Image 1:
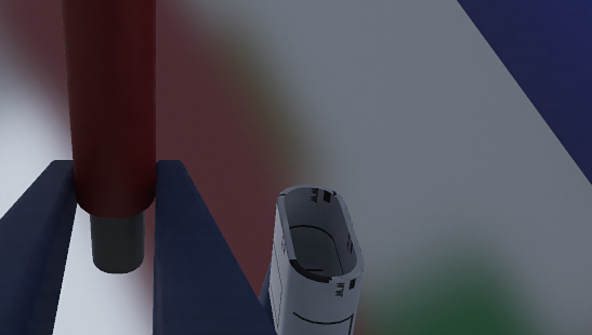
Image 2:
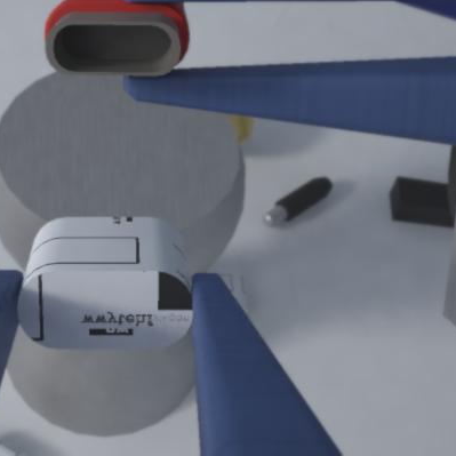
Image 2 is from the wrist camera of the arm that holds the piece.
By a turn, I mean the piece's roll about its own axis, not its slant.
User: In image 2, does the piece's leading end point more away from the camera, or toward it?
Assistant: away

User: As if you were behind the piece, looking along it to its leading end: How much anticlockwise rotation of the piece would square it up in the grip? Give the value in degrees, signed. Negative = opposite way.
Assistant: 0

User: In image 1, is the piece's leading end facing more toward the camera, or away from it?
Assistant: toward
